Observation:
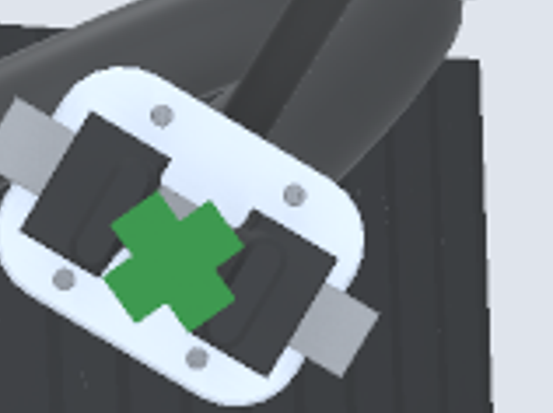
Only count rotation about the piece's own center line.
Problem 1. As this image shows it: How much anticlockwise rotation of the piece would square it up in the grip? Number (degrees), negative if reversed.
24
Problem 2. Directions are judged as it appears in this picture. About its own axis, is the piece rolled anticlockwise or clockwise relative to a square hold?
Clockwise
